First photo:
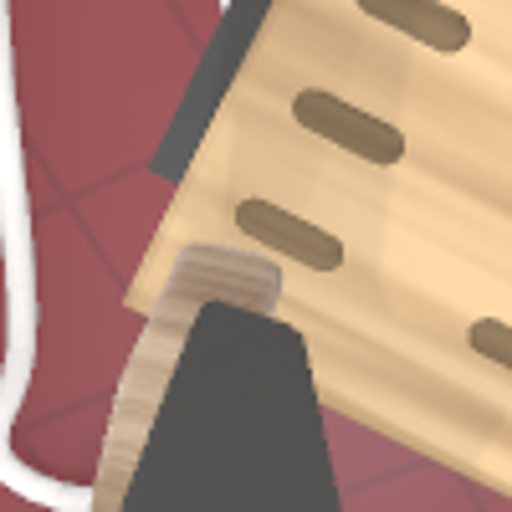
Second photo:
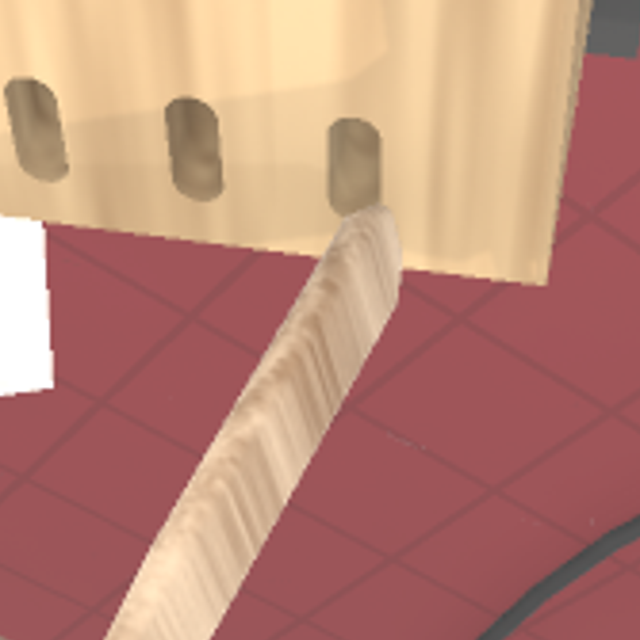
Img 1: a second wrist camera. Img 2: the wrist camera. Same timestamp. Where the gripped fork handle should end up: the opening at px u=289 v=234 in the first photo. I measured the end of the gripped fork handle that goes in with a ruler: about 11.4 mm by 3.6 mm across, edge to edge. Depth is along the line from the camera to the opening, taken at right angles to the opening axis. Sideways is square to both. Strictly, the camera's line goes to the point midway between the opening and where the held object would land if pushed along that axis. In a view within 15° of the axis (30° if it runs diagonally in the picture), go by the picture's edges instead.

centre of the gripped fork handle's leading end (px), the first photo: [235, 257]
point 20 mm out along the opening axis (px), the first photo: [249, 329]
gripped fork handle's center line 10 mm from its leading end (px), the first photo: [224, 285]
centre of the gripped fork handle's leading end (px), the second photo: [387, 233]
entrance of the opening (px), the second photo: [354, 170]
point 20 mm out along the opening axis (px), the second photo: [315, 339]
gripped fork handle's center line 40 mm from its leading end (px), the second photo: [199, 562]
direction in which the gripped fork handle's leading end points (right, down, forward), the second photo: [0.39, -0.80, 0.45]
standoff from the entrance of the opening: 3.1 mm
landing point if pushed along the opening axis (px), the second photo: [393, 208]
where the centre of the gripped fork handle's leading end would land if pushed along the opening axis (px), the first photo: [241, 243]

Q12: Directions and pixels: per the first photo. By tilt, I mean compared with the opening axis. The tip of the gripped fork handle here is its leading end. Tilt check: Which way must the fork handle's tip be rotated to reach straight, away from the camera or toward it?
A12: The tip must be rotated 14° toward the camera.

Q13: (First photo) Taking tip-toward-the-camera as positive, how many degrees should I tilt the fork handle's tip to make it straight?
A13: 14 degrees

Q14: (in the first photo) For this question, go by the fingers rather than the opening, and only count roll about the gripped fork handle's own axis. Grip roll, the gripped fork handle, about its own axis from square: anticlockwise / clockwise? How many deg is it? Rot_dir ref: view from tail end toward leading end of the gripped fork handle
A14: anticlockwise, 13°

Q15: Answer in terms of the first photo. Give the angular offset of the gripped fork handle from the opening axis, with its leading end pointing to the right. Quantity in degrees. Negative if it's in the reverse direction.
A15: -1

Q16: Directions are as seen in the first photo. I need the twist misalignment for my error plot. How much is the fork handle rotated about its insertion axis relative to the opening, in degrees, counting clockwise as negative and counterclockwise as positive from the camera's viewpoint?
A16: 13°

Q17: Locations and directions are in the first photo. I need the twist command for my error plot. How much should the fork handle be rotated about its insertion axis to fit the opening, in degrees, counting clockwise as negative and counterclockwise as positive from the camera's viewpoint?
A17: -13°

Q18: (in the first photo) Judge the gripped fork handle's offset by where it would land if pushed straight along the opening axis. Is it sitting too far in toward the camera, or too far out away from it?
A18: Too far out away from it
